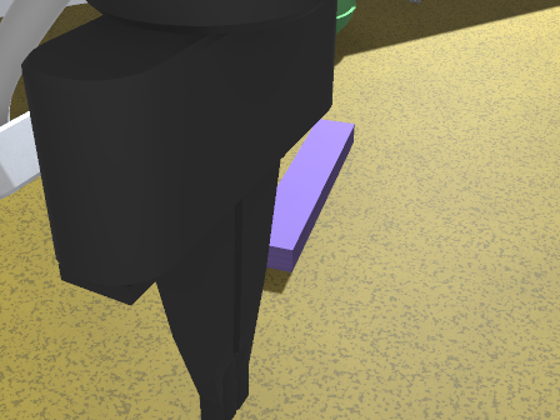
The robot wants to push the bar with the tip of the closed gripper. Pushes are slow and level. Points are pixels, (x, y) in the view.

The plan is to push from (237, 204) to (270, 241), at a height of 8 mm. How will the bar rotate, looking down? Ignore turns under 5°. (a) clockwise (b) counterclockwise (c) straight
b
